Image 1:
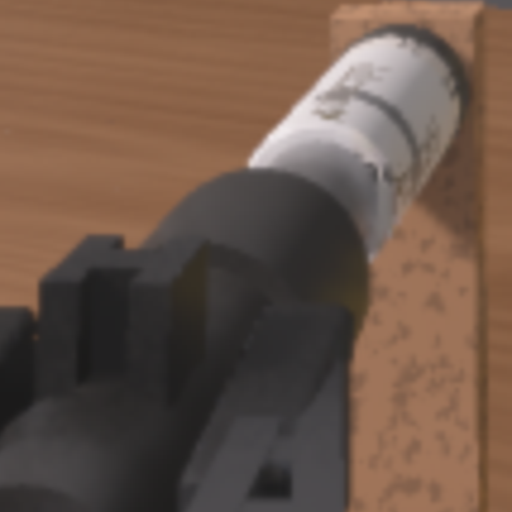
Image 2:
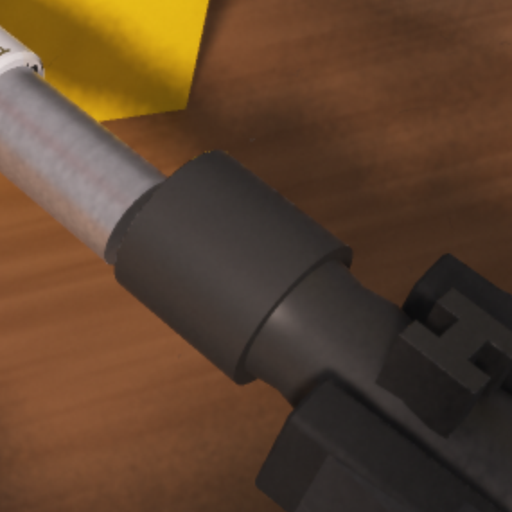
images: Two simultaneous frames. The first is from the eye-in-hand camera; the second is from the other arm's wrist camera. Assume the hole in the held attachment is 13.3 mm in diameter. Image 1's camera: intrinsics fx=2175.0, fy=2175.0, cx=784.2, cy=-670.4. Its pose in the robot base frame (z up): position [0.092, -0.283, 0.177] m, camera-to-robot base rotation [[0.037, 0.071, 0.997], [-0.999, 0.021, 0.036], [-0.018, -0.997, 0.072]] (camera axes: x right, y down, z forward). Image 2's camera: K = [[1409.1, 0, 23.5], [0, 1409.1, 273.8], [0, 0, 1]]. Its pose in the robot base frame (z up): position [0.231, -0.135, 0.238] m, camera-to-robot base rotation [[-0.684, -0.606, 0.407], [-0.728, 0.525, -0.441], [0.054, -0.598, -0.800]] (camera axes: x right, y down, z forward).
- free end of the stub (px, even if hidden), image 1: [246, 295]
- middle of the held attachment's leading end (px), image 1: [259, 282]
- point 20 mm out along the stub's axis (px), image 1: [178, 384]
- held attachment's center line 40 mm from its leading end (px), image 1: [108, 487]
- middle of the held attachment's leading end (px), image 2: [171, 217]
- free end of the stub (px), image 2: [141, 223]
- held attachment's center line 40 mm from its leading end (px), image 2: [435, 431]
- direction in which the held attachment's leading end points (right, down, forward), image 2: [-0.69, -0.61, 0.40]
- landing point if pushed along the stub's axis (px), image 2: [154, 204]
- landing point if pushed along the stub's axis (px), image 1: [268, 270]

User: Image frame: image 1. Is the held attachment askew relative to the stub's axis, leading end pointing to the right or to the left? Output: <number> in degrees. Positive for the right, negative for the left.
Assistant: 0

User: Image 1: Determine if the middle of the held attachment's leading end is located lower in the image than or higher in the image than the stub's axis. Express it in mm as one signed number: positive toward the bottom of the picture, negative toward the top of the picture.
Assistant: -2

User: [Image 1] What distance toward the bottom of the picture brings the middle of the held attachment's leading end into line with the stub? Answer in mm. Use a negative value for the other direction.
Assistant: +2

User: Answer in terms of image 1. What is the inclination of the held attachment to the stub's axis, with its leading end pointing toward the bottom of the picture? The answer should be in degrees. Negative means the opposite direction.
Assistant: 0

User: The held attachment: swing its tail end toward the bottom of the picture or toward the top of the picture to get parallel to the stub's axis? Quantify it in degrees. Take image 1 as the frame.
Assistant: 0°
